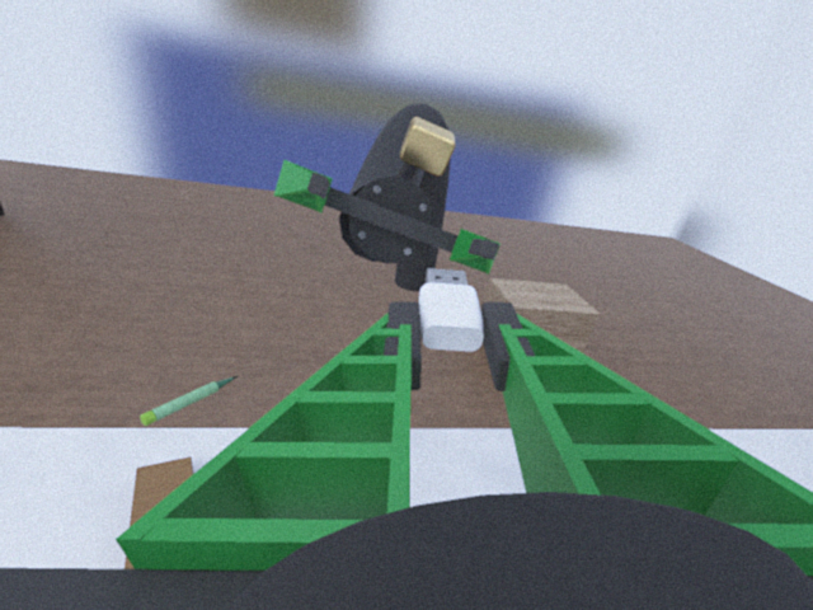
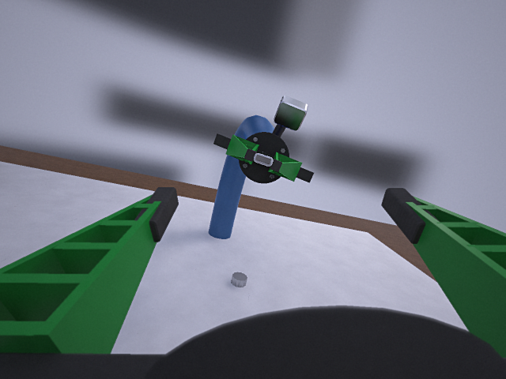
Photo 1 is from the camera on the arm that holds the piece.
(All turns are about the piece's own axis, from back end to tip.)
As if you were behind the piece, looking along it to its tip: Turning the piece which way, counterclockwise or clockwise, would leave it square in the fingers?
counterclockwise
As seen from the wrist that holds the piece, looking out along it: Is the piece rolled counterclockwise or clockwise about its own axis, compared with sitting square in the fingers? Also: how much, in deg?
clockwise, 4.1 deg
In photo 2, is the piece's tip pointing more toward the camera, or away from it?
toward
